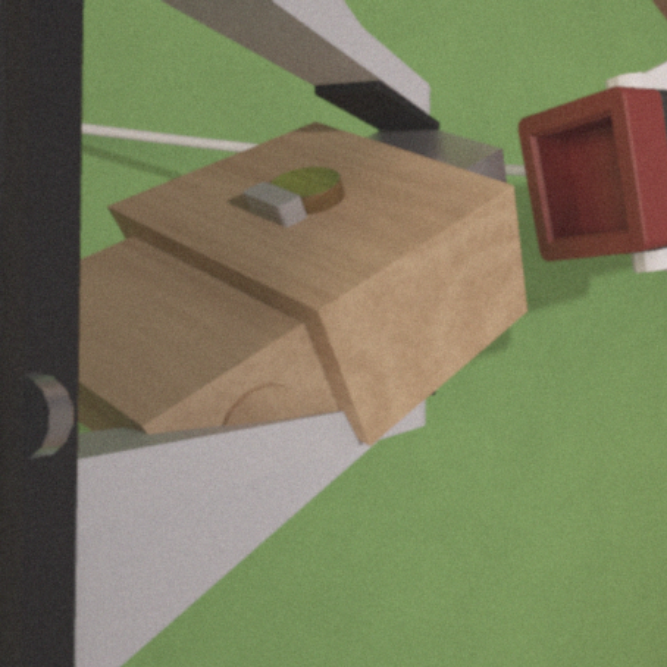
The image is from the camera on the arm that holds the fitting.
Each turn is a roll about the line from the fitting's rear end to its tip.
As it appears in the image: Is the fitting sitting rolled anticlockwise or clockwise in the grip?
clockwise

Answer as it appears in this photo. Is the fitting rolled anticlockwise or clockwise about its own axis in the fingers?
clockwise
